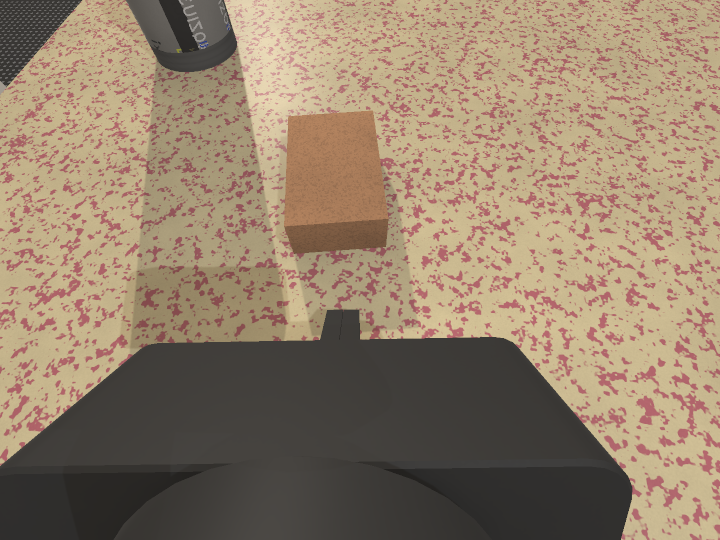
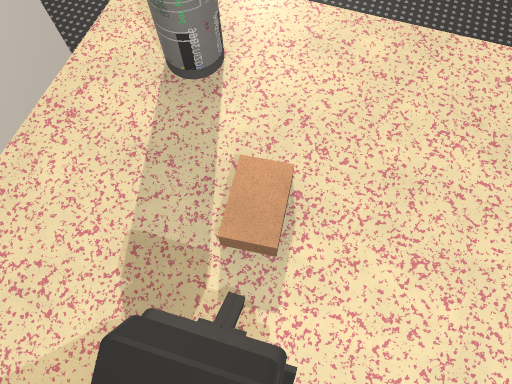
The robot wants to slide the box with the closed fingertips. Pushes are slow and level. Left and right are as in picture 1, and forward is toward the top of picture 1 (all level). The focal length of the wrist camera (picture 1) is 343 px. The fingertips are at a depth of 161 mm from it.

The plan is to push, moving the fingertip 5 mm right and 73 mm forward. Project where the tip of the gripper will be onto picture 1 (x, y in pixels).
[356, 197]

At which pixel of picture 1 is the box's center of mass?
[335, 179]

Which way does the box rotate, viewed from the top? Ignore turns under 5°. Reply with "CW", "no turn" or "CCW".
CCW
